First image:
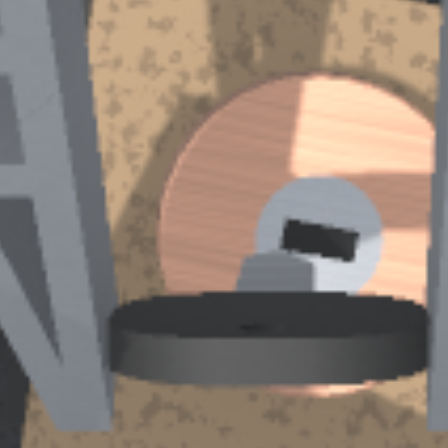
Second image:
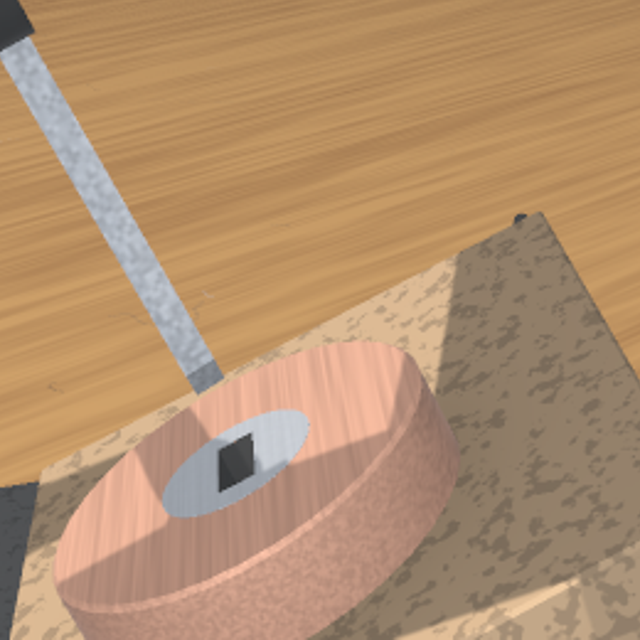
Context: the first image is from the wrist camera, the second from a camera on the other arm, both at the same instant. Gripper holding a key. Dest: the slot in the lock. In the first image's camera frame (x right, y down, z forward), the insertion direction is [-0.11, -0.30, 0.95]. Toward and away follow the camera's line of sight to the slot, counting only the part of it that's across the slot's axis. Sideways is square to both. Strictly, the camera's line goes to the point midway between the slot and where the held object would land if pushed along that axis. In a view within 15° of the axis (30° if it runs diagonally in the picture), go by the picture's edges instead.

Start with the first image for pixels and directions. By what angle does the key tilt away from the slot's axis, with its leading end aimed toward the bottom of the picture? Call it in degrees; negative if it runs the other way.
0.9
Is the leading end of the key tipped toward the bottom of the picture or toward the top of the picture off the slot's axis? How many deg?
down, 0.9 degrees
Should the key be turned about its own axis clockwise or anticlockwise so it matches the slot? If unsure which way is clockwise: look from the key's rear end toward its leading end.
clockwise
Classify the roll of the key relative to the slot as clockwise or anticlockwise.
anticlockwise
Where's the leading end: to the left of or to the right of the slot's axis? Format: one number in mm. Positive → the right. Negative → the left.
-4.5
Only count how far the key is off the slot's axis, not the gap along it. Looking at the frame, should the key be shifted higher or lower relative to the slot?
Higher
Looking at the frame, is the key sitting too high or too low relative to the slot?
Too low
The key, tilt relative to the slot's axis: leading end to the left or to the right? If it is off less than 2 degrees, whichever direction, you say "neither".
right
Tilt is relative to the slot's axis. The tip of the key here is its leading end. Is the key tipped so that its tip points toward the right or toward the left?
Its tip points toward the right.
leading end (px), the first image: x=281, y=264
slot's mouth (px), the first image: x=319, y=240
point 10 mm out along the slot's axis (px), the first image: x=331, y=254
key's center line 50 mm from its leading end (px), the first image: x=267, y=351
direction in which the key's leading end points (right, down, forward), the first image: [0.00, -0.28, 0.96]
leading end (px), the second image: x=208, y=381
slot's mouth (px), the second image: x=236, y=462
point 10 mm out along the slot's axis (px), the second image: x=176, y=355
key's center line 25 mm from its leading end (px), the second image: x=47, y=103
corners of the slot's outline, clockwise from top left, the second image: x=217, y=449, x=252, y=431, x=255, y=474, x=218, y=494
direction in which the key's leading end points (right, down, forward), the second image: [0.39, 0.86, 0.32]
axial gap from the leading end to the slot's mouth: 8.6 mm
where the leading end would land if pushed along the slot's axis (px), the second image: x=260, y=475
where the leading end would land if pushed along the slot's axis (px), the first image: x=273, y=252
